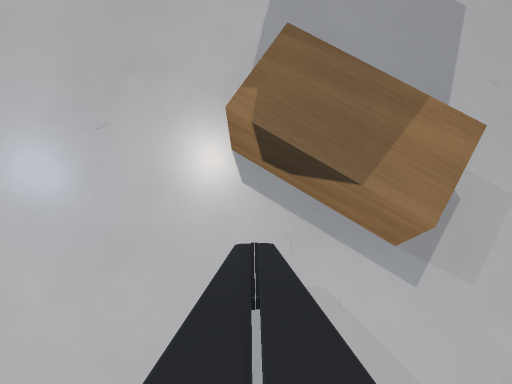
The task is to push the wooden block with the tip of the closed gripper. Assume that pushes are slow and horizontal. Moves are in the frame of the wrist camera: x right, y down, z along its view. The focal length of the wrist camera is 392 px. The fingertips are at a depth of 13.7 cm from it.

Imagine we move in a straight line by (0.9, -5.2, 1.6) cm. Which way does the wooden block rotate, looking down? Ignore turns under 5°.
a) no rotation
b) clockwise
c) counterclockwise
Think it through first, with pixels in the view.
The push goes from (254, 247) to (277, 107).
In the view, it goes mostly up.
The center of mass is at (343, 138). Projected to the push's height, it's at (348, 128).
The push's line passes left of the center of mass.
Pushing up, left of the center of mass, turns it clockwise.
Answer: b

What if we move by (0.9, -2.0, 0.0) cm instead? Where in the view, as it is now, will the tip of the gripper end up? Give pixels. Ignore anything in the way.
(281, 191)

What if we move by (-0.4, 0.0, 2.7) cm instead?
(244, 238)
